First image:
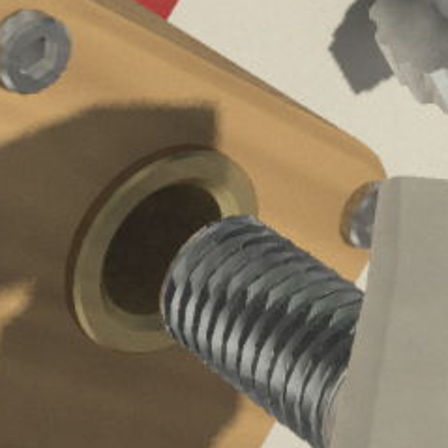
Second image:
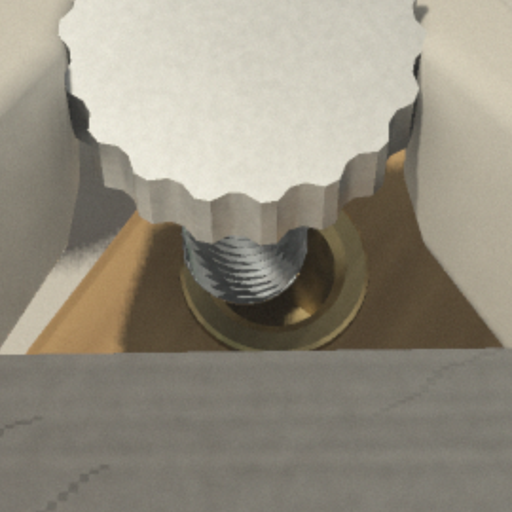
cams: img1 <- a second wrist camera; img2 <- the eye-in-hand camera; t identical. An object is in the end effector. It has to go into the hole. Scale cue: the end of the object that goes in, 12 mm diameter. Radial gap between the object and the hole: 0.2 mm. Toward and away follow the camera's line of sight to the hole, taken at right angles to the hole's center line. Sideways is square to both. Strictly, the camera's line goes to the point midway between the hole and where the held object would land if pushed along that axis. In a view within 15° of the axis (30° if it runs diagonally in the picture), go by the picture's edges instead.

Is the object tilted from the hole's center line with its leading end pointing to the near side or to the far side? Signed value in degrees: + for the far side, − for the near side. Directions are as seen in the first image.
1
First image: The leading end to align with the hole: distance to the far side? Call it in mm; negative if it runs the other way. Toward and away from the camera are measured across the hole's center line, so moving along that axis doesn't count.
4
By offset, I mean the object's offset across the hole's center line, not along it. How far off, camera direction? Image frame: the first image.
4 mm too close to the camera.
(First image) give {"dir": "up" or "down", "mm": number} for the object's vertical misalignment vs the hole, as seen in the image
{"dir": "up", "mm": 1}
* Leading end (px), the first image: [216, 278]
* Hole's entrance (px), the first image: [172, 255]
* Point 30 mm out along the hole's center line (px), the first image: [403, 426]
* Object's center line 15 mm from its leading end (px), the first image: [332, 363]
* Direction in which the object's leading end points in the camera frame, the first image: [-0.68, -0.36, 0.63]
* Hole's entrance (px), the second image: [274, 264]
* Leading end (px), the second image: [244, 249]
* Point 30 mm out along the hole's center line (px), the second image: [281, 133]
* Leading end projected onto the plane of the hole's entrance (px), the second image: [244, 284]
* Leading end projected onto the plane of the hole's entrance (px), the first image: [152, 231]
